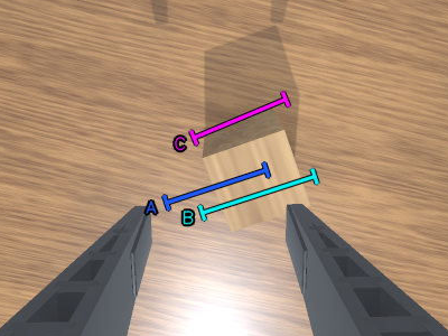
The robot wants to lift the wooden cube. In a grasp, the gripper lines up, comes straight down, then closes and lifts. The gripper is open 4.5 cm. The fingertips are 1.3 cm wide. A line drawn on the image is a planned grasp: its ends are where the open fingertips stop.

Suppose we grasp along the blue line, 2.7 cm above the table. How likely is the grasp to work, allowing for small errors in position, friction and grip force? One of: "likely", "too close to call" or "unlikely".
unlikely
